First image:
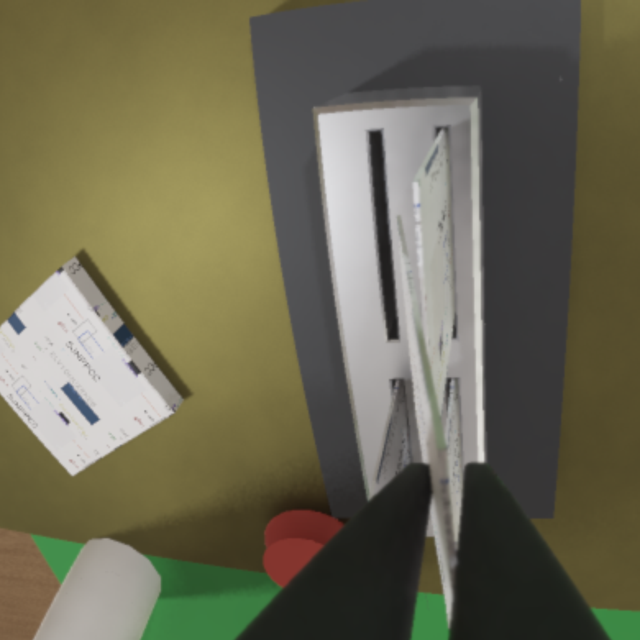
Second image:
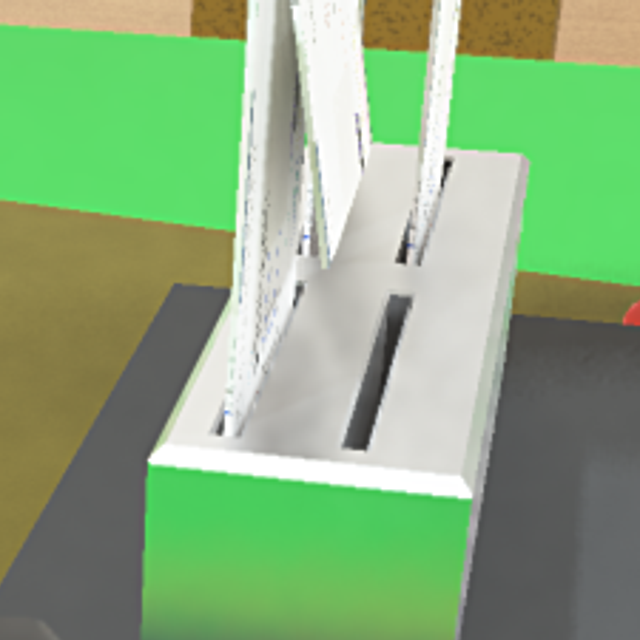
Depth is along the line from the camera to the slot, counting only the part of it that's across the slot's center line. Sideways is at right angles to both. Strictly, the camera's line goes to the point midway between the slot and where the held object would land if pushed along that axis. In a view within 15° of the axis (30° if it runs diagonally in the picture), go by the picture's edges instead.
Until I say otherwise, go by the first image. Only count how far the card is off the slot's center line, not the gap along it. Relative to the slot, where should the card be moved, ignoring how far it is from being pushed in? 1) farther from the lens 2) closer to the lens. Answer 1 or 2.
2

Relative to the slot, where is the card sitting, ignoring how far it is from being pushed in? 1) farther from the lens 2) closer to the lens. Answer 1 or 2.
1

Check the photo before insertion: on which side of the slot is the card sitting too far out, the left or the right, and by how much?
The right, 12.8 mm

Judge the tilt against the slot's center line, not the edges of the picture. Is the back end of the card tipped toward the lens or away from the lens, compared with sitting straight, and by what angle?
Toward the lens, 5°

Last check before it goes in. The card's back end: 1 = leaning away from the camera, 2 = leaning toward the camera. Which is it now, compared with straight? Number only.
2

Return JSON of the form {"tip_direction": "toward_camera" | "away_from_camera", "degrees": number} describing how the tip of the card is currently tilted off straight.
{"tip_direction": "away_from_camera", "degrees": 5}

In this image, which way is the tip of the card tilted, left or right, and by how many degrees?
Left, 9 degrees
